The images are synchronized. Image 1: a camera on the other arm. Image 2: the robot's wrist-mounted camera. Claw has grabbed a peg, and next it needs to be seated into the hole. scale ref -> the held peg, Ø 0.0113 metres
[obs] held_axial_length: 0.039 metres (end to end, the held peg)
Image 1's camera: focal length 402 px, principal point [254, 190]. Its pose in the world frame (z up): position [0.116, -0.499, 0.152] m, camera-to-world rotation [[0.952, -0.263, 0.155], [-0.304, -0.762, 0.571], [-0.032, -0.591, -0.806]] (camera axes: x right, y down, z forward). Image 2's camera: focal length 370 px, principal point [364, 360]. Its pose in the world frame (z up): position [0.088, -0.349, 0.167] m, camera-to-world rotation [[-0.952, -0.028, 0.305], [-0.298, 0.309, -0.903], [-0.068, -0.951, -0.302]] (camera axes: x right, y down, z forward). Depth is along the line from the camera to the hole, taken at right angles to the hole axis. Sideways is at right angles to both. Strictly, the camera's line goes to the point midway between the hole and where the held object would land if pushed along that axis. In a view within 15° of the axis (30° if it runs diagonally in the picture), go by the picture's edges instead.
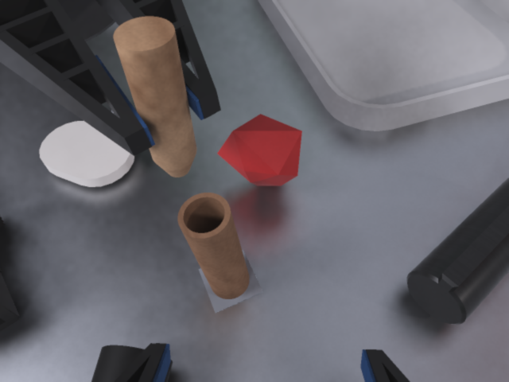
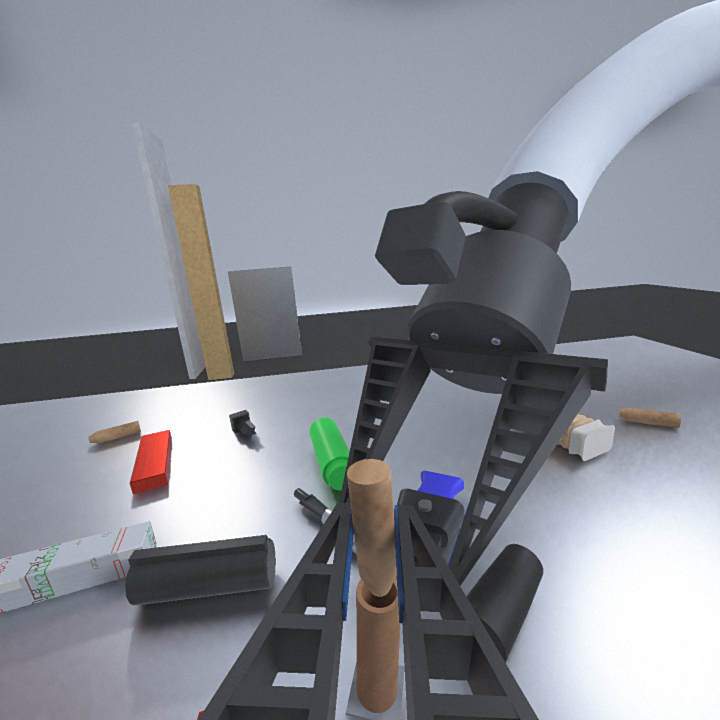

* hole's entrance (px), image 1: [204, 214]
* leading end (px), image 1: [178, 168]
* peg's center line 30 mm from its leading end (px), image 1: [154, 74]
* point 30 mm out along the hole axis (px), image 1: [175, 143]
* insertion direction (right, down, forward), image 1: [0.10, 0.56, 0.82]
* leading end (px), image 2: [380, 587]
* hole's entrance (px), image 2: [379, 591]
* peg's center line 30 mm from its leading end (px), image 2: [371, 501]
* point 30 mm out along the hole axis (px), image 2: [380, 515]
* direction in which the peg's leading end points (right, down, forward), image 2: [0.09, 0.95, 0.29]
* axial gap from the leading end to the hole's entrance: 1.20 cm
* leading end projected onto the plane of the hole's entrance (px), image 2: [379, 617]
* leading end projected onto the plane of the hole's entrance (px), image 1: [189, 193]
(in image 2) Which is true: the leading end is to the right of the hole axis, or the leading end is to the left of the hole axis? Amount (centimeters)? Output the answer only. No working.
right, 0.03 cm
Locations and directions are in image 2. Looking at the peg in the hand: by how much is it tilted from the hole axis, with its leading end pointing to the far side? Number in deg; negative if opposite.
-1
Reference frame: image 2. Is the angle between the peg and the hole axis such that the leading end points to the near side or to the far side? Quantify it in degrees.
near side, 1 deg
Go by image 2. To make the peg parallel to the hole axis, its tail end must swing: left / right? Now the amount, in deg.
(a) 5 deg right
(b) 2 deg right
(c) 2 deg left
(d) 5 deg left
a
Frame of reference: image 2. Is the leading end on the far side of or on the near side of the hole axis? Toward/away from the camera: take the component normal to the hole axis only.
near side
